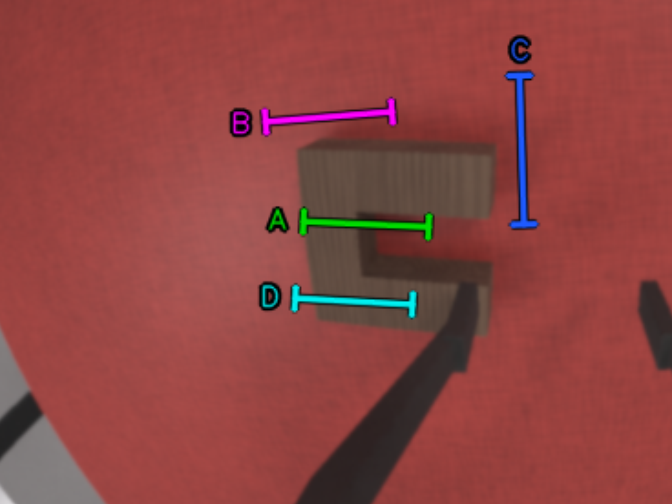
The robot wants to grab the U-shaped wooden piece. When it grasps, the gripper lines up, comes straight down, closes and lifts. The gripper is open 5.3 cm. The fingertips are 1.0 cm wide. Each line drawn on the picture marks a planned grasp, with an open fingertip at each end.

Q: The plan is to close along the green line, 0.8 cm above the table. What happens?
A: It's held firmly, and lifts cleanly.
